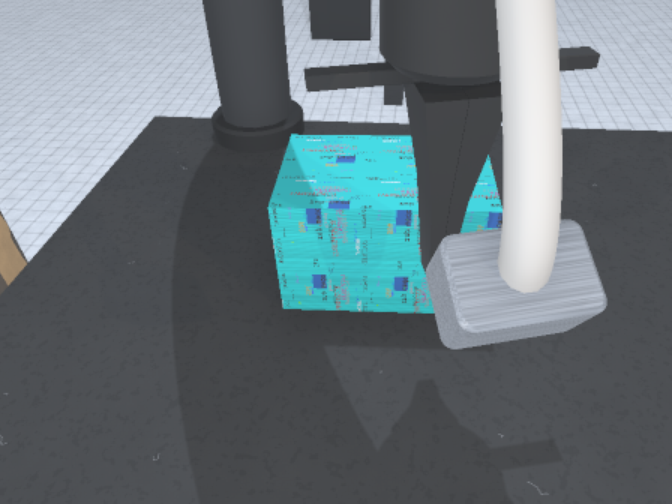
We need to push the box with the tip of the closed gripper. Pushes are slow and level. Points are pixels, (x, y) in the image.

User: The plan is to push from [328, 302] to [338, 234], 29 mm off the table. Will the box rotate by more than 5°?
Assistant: Yes
